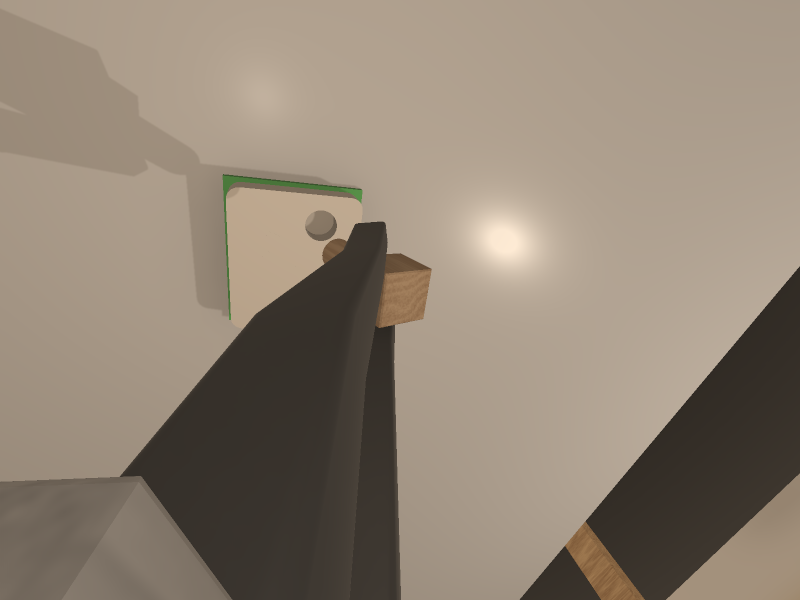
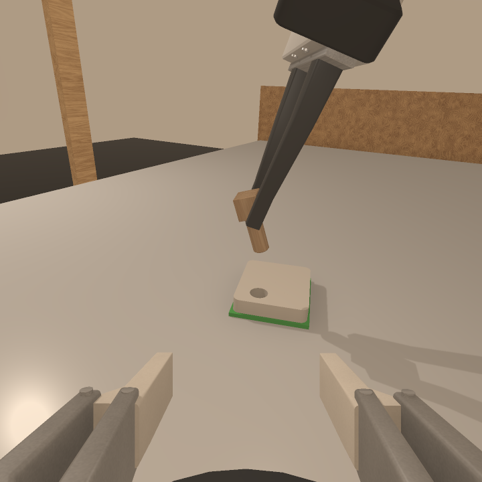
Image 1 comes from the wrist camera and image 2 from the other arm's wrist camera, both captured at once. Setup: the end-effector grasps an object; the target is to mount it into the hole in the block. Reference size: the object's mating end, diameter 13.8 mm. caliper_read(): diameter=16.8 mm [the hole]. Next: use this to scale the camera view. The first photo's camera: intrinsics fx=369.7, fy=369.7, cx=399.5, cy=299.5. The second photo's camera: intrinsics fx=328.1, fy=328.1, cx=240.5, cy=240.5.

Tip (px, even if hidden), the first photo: (336, 253)
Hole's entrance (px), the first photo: (321, 226)
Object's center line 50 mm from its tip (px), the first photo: (404, 296)
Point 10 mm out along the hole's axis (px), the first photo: (323, 231)
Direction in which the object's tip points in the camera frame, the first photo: [-0.58, -0.38, 0.72]
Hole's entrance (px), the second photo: (258, 292)
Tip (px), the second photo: (261, 249)
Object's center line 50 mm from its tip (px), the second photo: (246, 195)
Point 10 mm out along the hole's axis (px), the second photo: (259, 283)
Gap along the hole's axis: 45.1 mm
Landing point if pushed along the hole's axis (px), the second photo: (258, 293)
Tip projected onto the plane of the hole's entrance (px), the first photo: (322, 223)
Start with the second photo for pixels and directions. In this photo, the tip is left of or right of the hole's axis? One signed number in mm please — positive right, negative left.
-0.6
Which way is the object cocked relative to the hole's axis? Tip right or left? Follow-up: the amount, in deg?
Right, 17°
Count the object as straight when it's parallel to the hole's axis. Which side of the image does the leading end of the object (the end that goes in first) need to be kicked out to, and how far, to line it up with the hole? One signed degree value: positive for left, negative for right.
17°
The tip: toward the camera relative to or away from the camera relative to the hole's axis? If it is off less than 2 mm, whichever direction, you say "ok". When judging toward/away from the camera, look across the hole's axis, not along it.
ok
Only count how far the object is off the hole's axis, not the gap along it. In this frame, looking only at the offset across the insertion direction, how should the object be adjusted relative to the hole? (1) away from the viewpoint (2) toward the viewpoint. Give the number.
1
